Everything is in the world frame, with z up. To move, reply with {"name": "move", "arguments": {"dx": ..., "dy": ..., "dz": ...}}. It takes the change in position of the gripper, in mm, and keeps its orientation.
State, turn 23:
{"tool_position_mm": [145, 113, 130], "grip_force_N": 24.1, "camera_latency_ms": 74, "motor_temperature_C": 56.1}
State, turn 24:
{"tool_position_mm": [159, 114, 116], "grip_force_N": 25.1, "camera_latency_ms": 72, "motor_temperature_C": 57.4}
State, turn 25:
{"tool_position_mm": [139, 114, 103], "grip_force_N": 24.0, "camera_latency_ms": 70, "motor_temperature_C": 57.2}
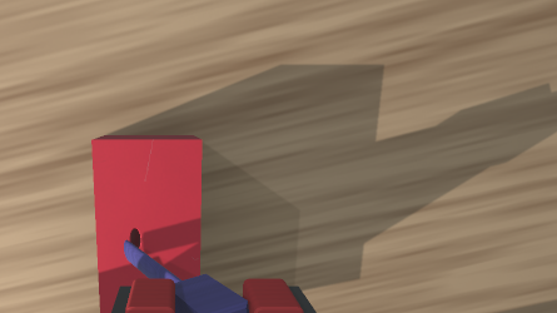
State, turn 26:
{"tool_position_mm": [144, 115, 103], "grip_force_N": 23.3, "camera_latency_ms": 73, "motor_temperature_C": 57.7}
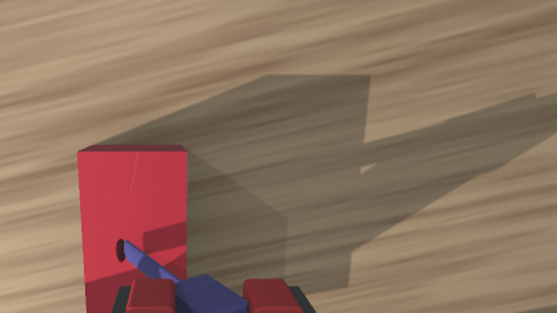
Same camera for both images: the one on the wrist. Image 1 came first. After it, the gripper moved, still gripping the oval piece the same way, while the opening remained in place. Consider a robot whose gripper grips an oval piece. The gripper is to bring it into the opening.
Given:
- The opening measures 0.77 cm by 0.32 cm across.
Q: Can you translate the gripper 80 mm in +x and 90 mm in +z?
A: {"name": "move", "arguments": {"dx": 80, "dy": 0, "dz": 90}}
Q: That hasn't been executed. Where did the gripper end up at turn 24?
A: [159, 114, 116]
